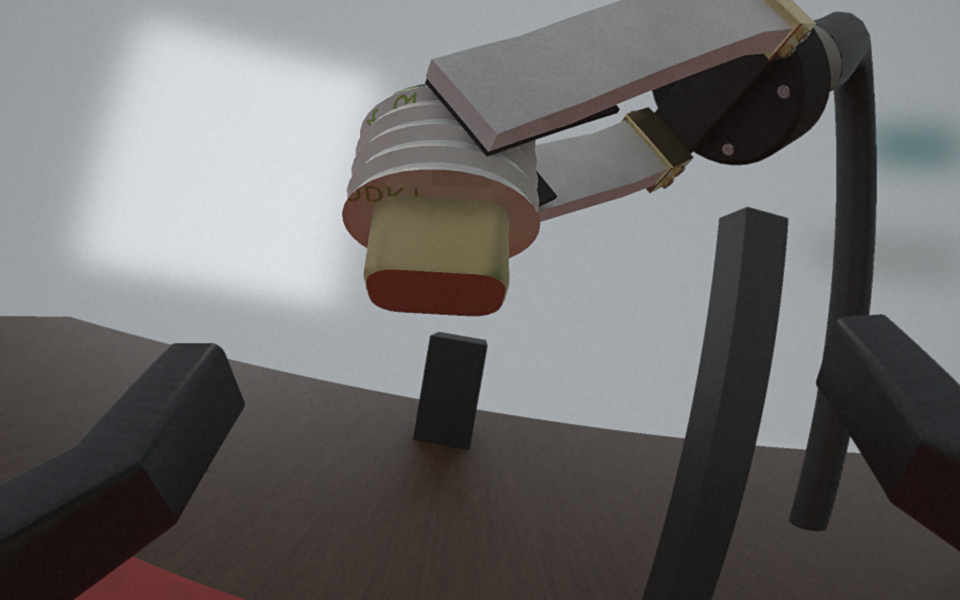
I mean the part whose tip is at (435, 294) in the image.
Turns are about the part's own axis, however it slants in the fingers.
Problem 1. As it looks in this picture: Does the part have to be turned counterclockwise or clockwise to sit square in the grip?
clockwise

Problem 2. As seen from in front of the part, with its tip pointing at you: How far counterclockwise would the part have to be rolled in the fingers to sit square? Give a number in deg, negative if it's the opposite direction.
-13

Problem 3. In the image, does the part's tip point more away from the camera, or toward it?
toward

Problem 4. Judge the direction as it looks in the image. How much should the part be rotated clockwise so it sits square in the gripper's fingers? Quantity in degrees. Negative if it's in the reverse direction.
13

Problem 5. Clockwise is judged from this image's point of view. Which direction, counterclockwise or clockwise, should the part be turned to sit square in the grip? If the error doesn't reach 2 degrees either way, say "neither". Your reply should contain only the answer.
clockwise
